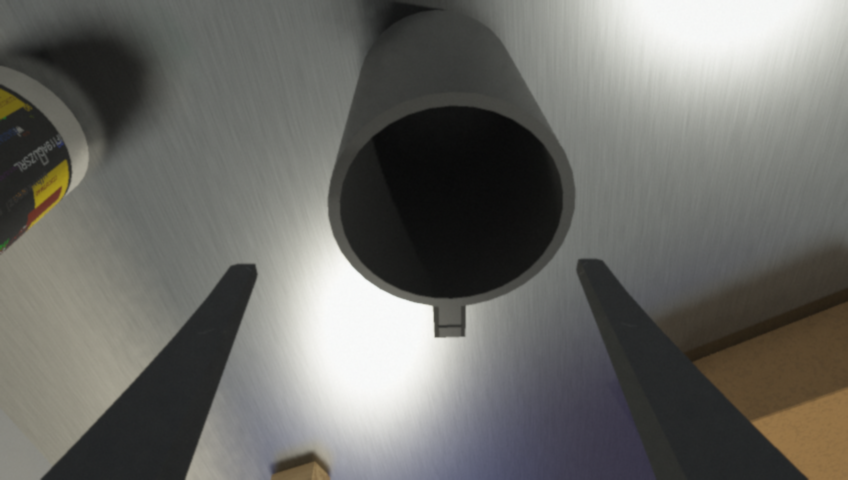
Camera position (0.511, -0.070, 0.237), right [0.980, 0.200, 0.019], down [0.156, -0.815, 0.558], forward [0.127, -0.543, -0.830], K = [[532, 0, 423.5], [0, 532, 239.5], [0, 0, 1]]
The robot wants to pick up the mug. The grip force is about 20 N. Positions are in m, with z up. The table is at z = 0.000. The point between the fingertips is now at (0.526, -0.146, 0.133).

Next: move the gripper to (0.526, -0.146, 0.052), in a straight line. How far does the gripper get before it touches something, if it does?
About 0.030 m

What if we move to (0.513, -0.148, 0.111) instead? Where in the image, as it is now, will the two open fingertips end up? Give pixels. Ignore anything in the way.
(225, 219) and (505, 215)

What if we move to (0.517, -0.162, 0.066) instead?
(272, 187) and (488, 185)

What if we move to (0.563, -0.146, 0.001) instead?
(408, 106) and (578, 104)

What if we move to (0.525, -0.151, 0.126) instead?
(258, 265) and (558, 261)

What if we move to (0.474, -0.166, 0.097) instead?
(108, 223) and (363, 220)

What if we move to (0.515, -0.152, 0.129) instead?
(214, 271) and (522, 266)

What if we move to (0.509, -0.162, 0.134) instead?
(184, 308) and (490, 303)
